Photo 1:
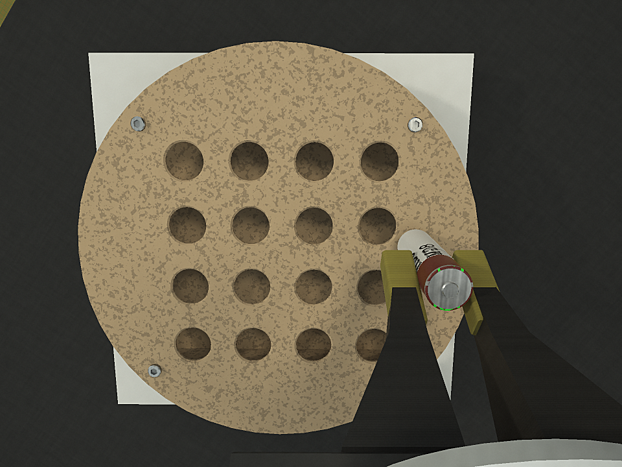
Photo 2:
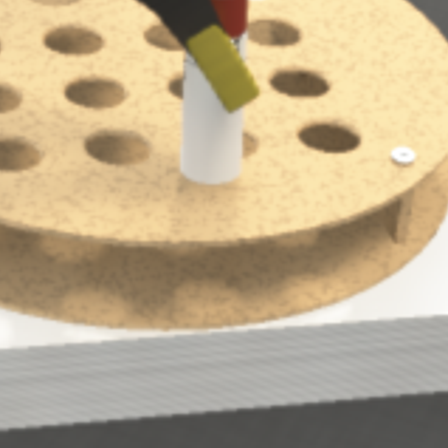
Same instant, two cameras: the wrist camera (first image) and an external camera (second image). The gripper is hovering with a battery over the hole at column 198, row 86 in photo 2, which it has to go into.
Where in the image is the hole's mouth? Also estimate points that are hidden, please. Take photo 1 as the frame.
[314, 226]
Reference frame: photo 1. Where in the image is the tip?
[414, 245]
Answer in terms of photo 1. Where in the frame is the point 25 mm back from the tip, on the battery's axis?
[429, 264]
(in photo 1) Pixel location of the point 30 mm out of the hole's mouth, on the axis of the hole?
[314, 240]
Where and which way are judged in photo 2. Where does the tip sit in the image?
[210, 169]
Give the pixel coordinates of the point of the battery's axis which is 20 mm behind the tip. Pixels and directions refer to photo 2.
[213, 94]
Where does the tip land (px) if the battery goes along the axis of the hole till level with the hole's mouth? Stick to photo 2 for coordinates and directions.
[209, 175]
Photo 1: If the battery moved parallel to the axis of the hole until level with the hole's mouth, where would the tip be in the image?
[413, 245]
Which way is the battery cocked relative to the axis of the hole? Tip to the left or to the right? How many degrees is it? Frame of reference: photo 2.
3.1 degrees right
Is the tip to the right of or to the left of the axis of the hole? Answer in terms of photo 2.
right
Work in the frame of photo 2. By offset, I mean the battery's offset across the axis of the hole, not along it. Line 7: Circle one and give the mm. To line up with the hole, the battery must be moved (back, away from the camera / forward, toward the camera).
Back, away from the camera, 42.0 mm
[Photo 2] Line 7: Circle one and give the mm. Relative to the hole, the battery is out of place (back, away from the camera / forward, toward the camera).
Forward, toward the camera, 42.0 mm
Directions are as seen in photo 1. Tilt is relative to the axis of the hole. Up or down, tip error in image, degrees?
Up 2.9°
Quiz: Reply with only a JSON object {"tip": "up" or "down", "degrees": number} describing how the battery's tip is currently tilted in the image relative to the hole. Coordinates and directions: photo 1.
{"tip": "up", "degrees": 2.9}
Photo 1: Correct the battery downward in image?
No
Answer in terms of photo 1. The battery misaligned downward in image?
Yes
